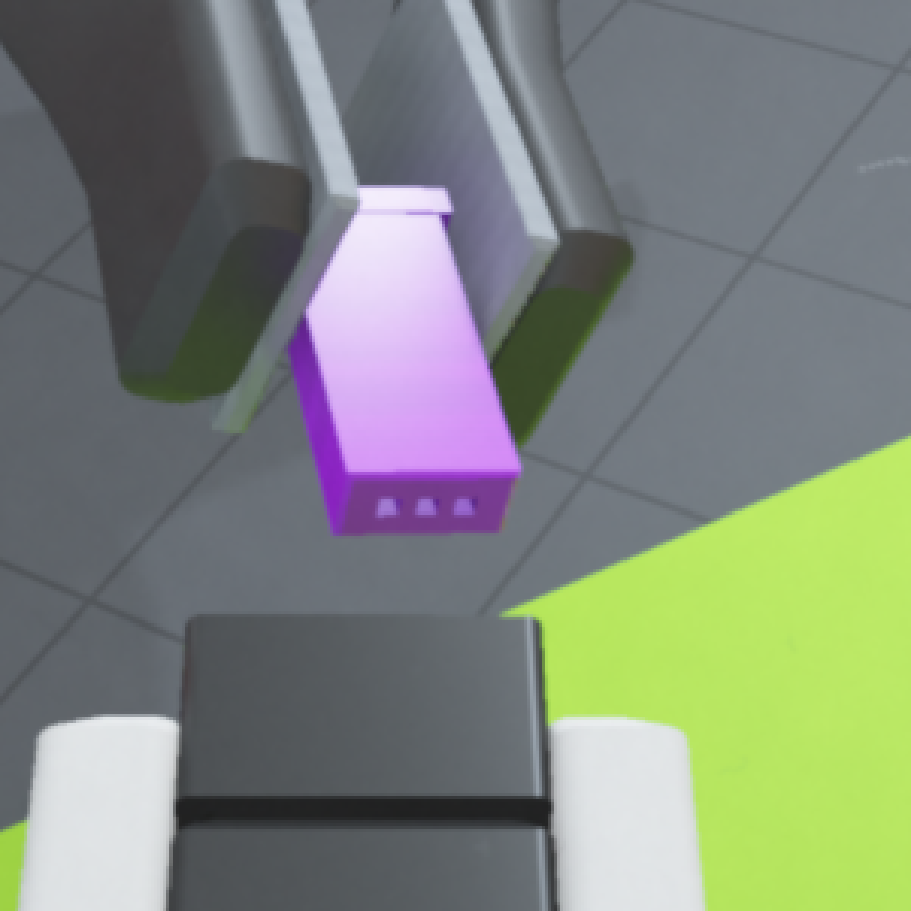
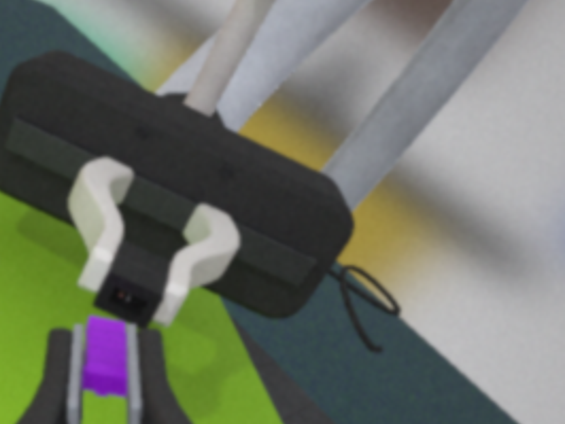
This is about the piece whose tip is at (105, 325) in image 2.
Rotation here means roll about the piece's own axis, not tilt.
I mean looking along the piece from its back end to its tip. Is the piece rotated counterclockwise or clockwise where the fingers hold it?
Clockwise

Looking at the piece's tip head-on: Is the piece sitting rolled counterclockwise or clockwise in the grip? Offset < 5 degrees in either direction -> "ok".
Counterclockwise

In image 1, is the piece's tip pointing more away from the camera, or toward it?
Toward

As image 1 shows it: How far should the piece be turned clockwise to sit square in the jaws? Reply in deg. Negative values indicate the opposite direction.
13

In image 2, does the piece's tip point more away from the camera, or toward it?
Away

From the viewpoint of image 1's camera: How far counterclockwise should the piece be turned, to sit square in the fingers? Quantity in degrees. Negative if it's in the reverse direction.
-13
